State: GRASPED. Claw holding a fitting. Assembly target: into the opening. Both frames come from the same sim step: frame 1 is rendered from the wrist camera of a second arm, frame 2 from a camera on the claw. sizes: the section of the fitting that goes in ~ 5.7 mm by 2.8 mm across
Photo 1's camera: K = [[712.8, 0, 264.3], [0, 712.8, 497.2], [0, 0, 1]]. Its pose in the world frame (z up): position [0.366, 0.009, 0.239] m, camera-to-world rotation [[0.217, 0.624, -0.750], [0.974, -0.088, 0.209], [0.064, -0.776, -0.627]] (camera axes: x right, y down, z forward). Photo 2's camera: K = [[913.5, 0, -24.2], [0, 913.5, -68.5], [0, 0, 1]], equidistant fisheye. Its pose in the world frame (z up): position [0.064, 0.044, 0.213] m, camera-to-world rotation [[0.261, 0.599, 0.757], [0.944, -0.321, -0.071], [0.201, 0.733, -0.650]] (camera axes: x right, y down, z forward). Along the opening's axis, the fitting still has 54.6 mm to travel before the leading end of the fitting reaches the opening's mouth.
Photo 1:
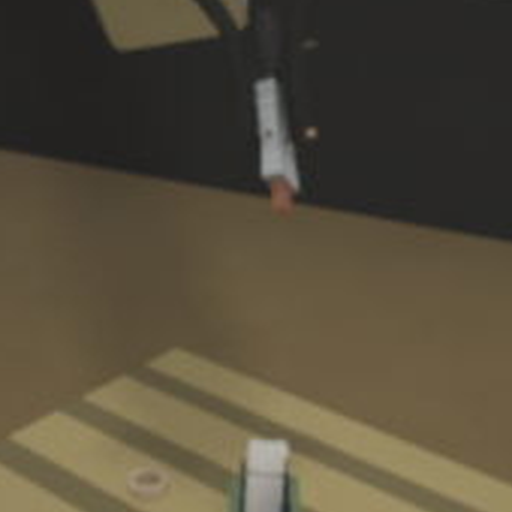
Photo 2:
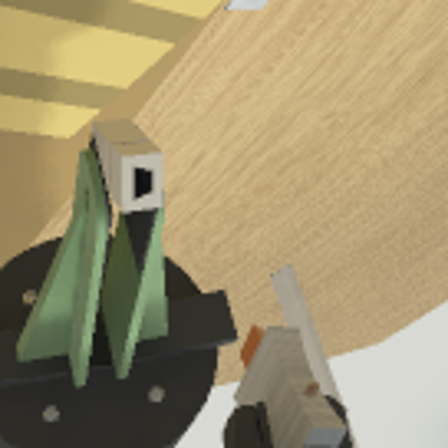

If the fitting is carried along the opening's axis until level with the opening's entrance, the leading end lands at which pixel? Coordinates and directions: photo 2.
(142, 201)
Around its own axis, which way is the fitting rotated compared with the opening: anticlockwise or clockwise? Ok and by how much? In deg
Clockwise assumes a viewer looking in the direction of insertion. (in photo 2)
Hard to tell from this view: probably between 31° clockwise and 2° clockwise. A closer look or another angle would help.
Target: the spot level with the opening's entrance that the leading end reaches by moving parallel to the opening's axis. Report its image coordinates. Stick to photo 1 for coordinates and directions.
(267, 442)
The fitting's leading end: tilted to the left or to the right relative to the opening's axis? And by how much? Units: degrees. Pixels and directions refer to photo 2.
right, 8°
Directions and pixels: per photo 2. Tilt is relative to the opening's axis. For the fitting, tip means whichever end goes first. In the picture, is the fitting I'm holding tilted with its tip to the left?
No
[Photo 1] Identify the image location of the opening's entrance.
(269, 444)
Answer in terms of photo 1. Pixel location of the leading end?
(283, 211)
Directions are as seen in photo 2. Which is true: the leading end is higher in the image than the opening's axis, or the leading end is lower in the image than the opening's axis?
lower
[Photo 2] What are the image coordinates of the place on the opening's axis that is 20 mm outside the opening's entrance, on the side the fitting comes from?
(177, 221)
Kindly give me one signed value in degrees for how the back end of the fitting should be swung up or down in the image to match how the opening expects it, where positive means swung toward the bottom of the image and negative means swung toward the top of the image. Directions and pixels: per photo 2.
-8°
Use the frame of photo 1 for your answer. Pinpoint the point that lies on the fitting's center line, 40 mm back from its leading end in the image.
(269, 36)
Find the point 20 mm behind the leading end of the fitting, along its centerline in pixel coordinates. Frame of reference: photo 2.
(292, 429)
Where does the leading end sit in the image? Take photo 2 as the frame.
(254, 337)
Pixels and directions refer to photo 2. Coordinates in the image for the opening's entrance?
(143, 182)
